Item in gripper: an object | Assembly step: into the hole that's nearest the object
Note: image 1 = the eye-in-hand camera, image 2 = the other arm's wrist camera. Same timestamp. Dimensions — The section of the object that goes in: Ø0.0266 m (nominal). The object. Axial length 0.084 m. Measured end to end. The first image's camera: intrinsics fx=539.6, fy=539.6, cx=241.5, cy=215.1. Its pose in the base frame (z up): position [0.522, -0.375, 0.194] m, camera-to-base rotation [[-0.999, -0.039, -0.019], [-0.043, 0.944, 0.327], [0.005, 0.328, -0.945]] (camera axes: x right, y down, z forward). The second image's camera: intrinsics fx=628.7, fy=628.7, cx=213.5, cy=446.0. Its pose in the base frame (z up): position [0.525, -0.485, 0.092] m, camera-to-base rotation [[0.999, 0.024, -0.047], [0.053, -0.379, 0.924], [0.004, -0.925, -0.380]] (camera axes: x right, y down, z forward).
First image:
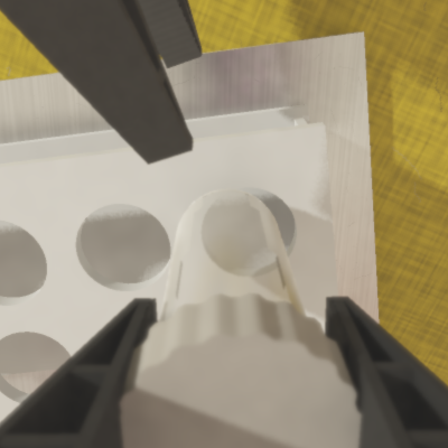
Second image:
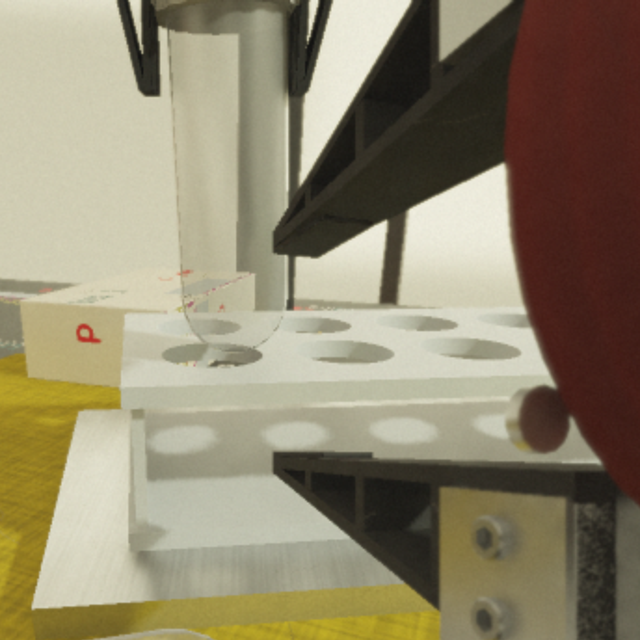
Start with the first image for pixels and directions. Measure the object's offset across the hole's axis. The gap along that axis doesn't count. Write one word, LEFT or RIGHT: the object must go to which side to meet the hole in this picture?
RIGHT
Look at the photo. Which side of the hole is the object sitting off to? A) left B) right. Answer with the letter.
A
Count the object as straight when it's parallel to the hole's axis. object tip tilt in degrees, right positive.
-2
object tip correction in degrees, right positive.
2
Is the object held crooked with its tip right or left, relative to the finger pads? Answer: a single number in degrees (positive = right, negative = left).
-2
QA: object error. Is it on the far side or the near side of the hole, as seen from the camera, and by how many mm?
Near side, 3.8 mm
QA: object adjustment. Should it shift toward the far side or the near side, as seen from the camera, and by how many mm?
Far side, 3.8 mm
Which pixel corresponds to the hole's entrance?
[249, 233]
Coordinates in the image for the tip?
[227, 223]
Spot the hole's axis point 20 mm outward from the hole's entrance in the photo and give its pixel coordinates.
[250, 262]
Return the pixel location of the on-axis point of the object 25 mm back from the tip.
[229, 259]
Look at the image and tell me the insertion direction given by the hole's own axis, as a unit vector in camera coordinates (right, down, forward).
[-0.01, -0.33, 0.94]
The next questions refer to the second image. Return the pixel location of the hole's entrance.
[212, 354]
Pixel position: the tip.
[235, 350]
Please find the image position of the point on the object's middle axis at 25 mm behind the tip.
[233, 251]
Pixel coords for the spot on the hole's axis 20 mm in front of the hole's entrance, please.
[212, 277]
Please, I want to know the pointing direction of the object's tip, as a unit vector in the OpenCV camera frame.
[0.04, 0.93, 0.38]
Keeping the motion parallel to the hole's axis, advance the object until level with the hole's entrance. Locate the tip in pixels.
[235, 358]
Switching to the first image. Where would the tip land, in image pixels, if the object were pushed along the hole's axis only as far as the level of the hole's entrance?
[227, 220]
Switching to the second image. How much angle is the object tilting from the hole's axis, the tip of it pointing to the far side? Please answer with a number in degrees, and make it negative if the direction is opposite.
0
